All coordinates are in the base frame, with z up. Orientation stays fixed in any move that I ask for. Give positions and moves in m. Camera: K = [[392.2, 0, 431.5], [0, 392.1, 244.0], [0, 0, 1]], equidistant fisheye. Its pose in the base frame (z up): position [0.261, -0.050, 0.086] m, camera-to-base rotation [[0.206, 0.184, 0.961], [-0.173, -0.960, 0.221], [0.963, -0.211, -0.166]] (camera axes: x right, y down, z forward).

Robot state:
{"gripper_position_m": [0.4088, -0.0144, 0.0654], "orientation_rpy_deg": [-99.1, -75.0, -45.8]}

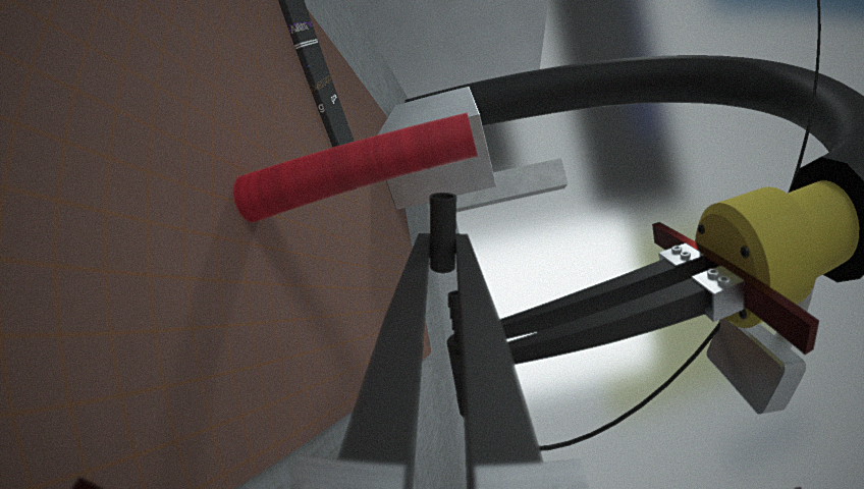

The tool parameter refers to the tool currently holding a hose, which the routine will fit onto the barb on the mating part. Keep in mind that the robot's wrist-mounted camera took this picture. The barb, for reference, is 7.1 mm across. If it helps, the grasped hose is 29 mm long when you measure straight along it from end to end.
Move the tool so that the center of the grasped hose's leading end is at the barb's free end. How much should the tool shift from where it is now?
[0.0023, -0.0104, 0.0025]
